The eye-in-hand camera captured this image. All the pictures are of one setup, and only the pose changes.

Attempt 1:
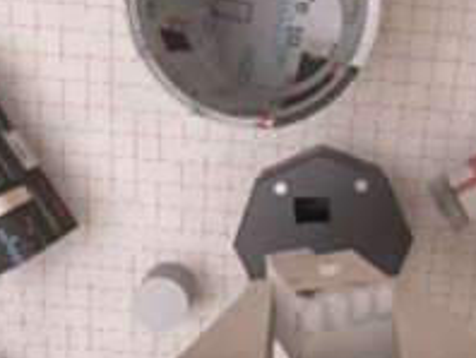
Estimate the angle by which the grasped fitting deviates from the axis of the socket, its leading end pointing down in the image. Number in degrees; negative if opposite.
-1
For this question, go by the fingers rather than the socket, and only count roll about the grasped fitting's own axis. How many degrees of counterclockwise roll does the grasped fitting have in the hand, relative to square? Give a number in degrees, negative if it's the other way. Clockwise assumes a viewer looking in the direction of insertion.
1
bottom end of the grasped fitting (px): (287, 266)
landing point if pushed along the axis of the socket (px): (296, 213)
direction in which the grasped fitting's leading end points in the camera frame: [-0.34, -0.25, 0.90]
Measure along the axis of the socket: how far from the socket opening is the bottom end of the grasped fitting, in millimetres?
Can't tell exactly from nearly end-on: probably 47 to 70 mm. A look from the side would settle it.

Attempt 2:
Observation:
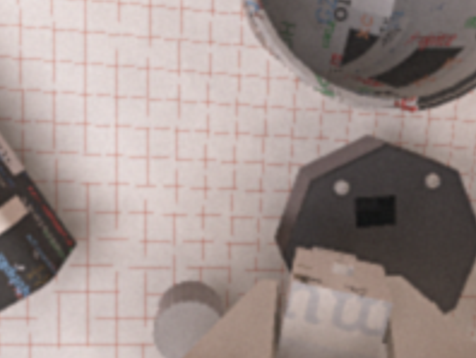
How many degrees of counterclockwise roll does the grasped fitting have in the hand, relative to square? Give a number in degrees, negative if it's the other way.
-15
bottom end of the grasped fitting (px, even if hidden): (330, 265)
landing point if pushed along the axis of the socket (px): (315, 242)
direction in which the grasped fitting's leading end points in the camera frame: [0.01, -0.25, 0.97]
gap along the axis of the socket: 22.3 mm

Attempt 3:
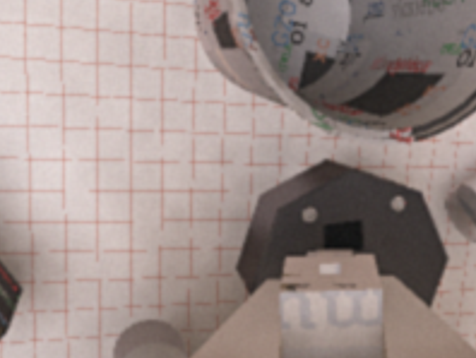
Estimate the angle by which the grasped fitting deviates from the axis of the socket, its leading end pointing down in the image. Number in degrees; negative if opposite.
-1
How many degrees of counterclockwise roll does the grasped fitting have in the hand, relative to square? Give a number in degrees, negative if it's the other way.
0
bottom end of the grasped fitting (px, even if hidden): (329, 265)
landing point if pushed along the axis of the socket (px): (309, 248)
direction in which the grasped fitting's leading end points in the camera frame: [0.01, -0.25, 0.97]
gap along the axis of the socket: 17.4 mm

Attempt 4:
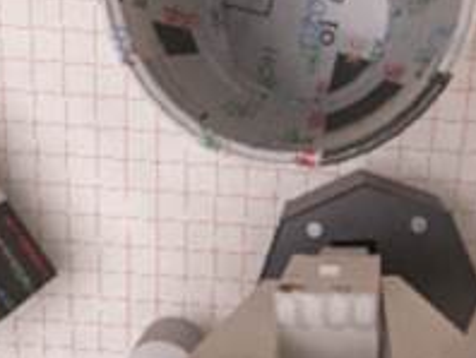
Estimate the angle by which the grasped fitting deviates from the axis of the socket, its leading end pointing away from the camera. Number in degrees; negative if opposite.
-1
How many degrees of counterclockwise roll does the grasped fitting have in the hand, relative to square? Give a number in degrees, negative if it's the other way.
0
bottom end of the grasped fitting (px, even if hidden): (344, 262)
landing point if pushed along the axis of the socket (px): (344, 256)
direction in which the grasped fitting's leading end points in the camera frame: [0.13, -0.28, 0.95]
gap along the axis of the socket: 4.8 mm
